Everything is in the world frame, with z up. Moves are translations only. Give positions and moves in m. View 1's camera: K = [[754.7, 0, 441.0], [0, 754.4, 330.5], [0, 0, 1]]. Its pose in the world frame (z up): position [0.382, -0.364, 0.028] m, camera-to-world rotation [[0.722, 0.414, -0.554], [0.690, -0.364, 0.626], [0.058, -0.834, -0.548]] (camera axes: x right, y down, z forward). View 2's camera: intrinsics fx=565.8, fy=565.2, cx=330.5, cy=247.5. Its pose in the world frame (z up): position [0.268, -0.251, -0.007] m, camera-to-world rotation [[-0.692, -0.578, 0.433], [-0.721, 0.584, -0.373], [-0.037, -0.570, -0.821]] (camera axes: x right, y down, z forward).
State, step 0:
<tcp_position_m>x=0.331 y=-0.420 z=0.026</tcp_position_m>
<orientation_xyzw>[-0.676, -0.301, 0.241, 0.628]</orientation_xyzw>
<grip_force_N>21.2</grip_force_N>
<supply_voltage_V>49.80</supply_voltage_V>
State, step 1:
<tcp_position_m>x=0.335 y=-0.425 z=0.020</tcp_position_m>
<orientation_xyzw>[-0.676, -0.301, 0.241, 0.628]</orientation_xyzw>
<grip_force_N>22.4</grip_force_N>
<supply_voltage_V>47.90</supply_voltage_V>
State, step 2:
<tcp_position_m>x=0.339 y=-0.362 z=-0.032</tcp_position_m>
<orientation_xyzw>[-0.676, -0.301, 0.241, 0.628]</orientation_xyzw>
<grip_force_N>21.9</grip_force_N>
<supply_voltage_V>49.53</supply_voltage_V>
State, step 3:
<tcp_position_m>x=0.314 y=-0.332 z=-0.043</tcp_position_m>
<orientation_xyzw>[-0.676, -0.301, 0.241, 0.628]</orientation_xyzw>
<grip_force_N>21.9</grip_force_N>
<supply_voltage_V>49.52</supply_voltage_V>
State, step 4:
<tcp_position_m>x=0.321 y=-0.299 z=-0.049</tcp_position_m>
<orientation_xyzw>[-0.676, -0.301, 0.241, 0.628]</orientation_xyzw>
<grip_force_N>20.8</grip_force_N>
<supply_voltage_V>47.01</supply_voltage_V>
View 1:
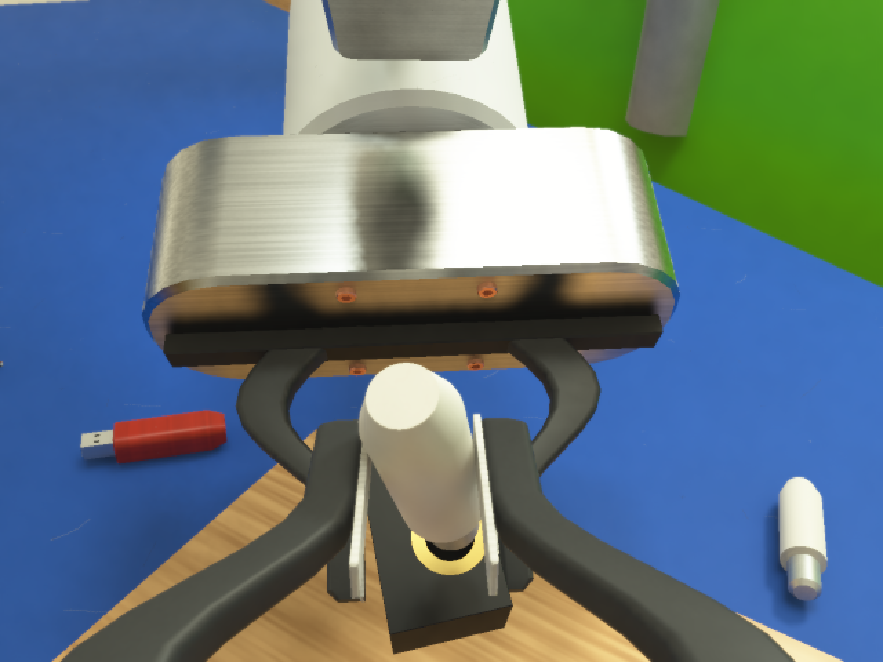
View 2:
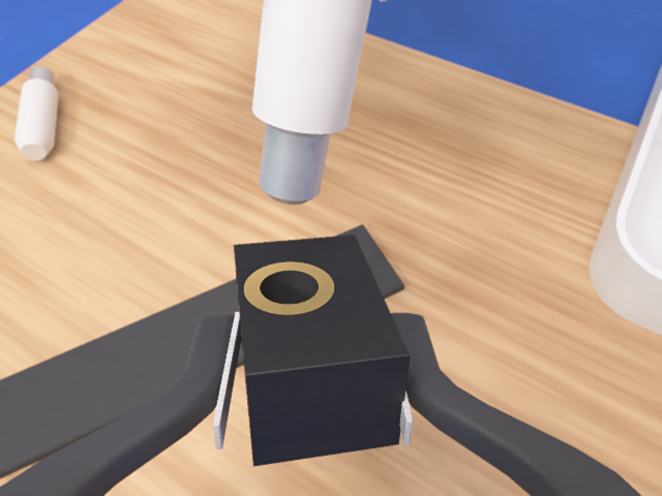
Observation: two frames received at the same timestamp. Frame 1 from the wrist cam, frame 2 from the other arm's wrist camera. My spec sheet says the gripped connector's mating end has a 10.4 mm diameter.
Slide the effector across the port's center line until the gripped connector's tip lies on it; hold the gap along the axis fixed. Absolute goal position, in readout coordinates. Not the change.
x=0.319 y=-0.297 z=-0.048
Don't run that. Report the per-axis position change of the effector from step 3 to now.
x=0.007 y=0.033 z=-0.006
